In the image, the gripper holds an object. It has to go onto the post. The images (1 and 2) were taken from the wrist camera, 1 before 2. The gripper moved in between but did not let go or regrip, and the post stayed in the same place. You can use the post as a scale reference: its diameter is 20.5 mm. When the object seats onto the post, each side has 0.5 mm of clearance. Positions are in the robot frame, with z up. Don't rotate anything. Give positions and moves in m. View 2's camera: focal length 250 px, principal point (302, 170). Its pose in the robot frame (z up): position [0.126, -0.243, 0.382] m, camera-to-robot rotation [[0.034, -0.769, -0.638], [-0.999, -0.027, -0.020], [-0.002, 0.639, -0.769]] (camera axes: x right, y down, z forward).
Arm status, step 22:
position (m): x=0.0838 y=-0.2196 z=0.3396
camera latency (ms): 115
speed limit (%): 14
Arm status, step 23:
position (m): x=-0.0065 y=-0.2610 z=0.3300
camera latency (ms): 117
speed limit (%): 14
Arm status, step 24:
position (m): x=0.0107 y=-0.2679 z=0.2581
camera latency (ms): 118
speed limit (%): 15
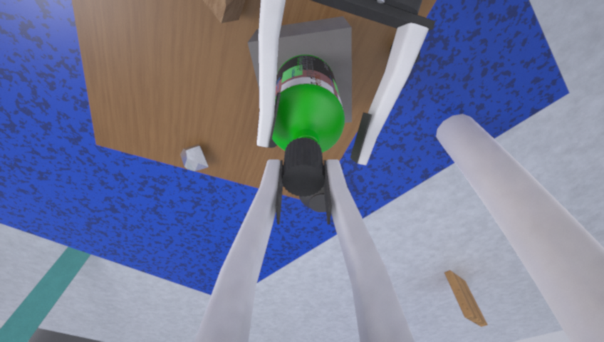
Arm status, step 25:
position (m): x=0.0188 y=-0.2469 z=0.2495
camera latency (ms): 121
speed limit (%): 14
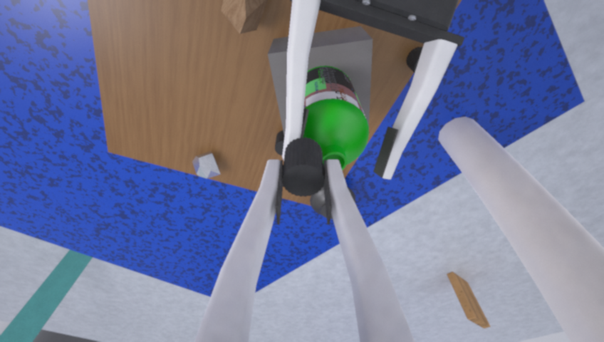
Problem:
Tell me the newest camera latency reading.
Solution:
121 ms
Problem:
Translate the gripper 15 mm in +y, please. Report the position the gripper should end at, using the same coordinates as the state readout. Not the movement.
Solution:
x=0.0188 y=-0.2319 z=0.2495
